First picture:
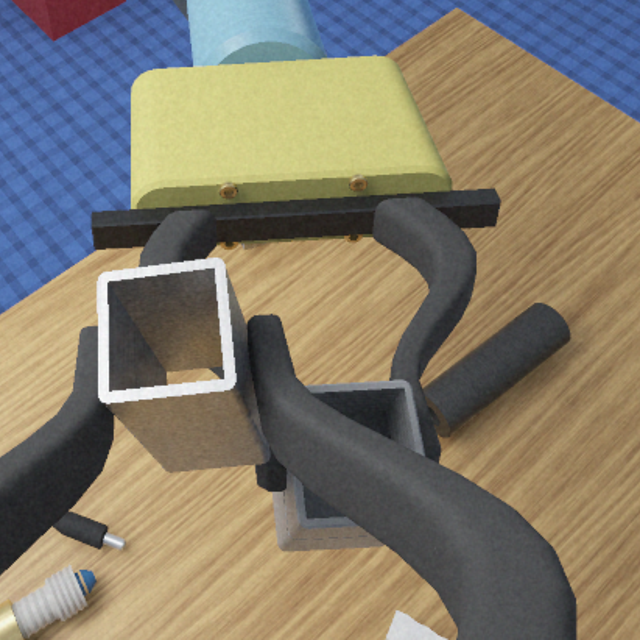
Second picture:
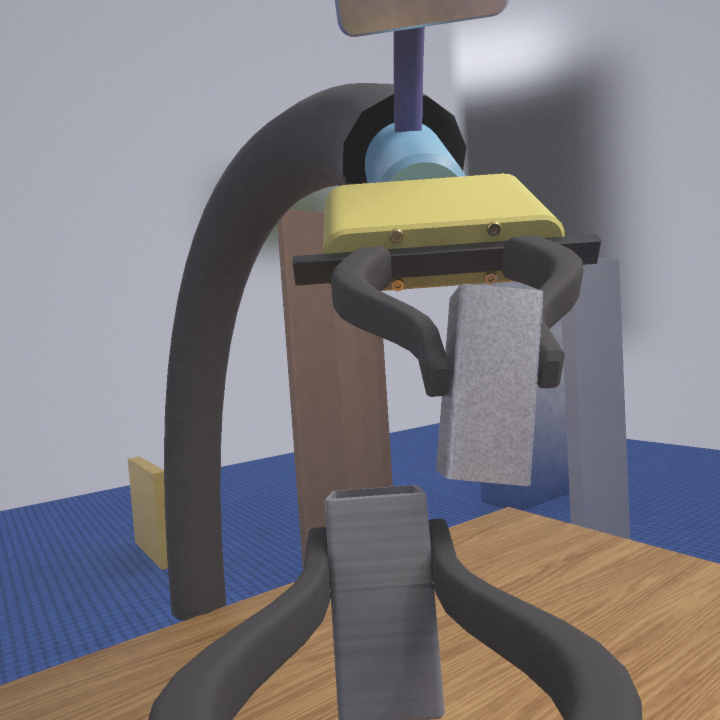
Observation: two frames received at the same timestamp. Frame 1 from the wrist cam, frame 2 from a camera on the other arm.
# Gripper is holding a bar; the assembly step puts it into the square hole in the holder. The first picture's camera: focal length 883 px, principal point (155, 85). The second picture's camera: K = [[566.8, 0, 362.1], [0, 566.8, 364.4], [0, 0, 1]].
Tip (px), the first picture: (212, 412)
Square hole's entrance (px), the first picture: (357, 451)
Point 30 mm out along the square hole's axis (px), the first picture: (385, 417)
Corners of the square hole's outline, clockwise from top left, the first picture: (291, 394), (404, 387), (427, 512), (306, 519)
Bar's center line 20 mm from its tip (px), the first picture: (194, 380)
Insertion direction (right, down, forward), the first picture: [0.04, 0.53, 0.85]
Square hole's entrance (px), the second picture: (374, 491)
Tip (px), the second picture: (480, 477)
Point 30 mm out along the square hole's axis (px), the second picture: (366, 378)
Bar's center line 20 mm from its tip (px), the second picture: (485, 397)
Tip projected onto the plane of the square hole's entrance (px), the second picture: (481, 486)
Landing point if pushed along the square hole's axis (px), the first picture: (212, 414)

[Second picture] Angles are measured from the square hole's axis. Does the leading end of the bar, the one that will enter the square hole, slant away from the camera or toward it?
away

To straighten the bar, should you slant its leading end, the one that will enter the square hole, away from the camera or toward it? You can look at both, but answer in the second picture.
toward

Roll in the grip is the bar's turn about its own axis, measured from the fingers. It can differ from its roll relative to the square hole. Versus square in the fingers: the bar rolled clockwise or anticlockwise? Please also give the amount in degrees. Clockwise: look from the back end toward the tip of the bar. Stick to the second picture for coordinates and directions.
0°

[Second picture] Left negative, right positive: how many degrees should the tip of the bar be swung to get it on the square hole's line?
10°

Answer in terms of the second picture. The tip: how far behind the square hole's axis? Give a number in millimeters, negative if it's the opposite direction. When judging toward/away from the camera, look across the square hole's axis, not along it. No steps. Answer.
-5.5

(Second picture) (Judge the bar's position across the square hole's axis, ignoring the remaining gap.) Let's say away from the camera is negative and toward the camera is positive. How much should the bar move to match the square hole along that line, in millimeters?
-5.5 mm
